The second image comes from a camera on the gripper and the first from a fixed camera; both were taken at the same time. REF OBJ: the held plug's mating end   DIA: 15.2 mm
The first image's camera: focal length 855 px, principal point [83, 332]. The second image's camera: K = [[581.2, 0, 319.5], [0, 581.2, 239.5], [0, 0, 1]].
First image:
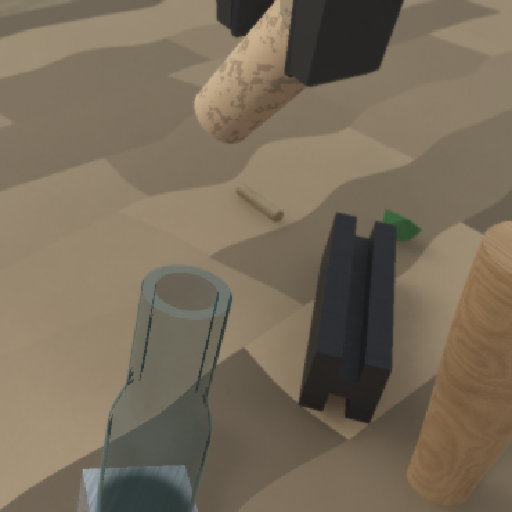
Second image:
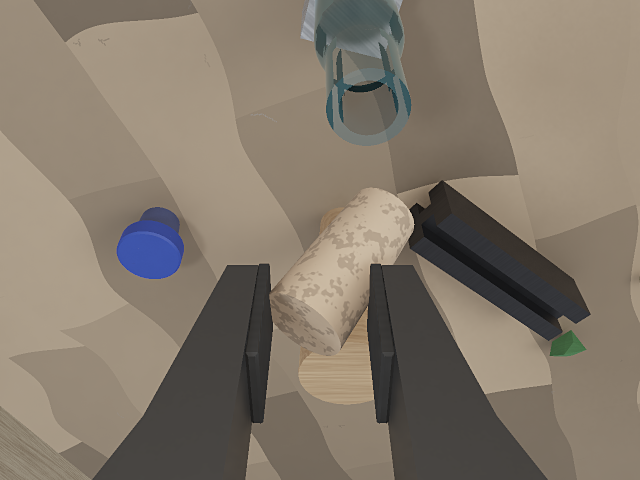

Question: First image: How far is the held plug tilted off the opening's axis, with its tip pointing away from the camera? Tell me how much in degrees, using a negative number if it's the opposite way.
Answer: 23
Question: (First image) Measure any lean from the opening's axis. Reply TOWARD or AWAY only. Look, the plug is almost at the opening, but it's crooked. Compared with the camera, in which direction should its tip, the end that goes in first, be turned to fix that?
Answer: TOWARD
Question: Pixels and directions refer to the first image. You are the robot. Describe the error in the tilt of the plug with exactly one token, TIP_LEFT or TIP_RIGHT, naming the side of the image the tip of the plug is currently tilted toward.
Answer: TIP_LEFT
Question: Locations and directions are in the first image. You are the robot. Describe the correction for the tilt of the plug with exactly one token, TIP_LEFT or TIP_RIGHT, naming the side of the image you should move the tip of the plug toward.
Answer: TIP_RIGHT
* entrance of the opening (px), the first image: [186, 291]
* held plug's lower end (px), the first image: [221, 115]
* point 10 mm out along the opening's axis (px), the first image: [193, 257]
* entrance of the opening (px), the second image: [368, 108]
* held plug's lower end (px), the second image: [383, 214]
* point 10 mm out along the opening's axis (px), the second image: [371, 127]
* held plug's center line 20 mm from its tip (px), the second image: [332, 282]
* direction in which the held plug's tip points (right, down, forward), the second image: [0.53, -0.66, 0.53]
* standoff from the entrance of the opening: 46.8 mm
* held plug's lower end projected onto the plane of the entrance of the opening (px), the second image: [368, 108]
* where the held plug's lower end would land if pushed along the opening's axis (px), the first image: [186, 291]
